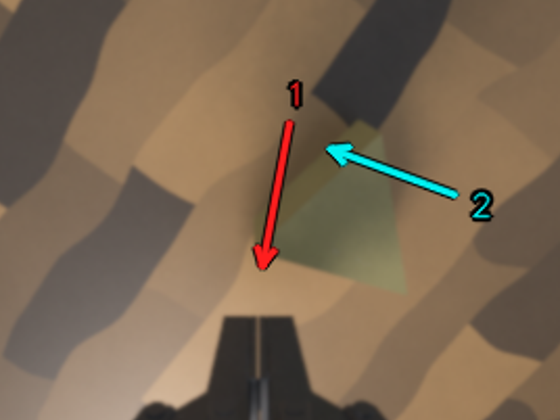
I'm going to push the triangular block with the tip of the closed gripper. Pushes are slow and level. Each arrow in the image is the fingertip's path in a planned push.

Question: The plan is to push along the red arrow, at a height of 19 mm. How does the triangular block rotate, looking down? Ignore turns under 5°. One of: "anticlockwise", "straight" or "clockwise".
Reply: anticlockwise
